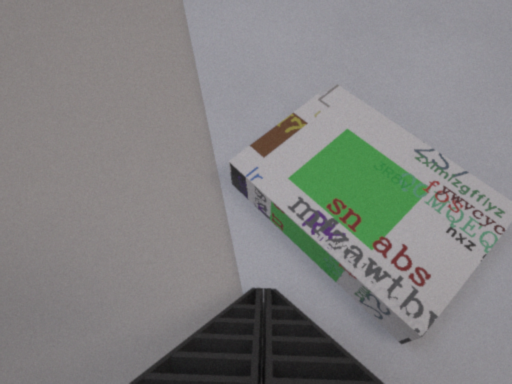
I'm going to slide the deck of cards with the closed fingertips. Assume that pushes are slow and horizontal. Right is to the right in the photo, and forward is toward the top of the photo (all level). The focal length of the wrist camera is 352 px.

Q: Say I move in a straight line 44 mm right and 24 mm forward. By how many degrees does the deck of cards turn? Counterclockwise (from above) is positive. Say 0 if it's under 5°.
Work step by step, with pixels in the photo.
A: The push goes from (263, 297) to (383, 230).
In the photo, it goes mostly right.
The center of mass is at (363, 195). Projected to the push's height, it's at (360, 200).
The push's line passes below the center of mass.
Pushing right, below the center of mass, turns it counterclockwise.
Answer: 26

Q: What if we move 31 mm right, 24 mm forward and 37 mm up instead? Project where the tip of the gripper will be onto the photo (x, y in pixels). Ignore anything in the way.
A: (376, 176)

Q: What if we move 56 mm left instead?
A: (95, 298)

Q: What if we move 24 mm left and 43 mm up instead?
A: (159, 254)

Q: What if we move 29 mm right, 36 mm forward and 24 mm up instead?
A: (353, 168)
